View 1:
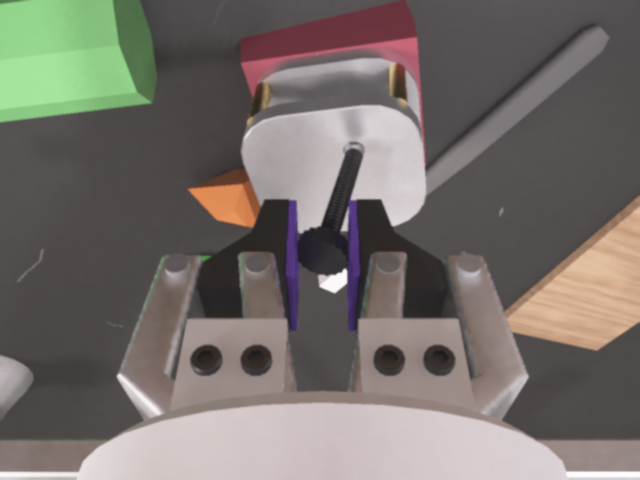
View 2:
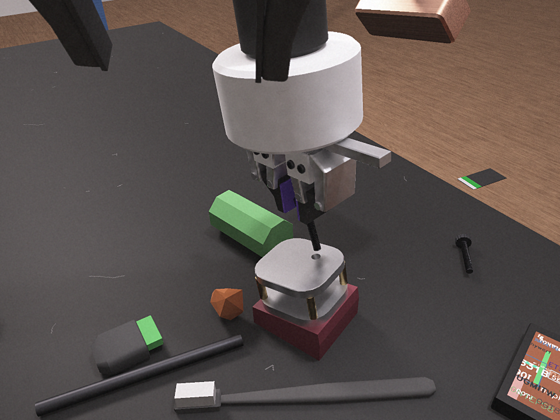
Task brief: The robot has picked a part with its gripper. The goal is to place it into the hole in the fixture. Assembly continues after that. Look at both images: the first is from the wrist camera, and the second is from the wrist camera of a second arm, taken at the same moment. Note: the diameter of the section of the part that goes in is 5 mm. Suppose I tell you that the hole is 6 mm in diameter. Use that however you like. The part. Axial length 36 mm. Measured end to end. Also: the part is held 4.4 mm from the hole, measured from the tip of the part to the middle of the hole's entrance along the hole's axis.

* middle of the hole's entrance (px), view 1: [354, 150]
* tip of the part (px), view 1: [354, 154]
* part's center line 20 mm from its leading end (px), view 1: [337, 207]
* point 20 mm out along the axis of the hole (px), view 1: [351, 202]
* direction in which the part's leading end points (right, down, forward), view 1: [0.24, -0.72, 0.65]
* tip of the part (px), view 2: [317, 249]
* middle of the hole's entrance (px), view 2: [315, 256]
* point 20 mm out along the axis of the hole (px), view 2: [311, 230]
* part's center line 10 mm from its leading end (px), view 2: [313, 235]
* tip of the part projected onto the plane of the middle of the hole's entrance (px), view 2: [318, 255]
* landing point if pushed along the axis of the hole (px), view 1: [354, 144]
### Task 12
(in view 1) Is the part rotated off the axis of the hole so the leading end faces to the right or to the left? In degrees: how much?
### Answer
10° right
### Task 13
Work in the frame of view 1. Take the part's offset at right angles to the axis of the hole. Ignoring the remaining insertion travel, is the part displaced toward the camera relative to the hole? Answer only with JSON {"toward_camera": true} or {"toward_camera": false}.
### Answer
{"toward_camera": true}
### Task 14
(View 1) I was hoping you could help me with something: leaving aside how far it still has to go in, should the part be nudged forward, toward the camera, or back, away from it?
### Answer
back
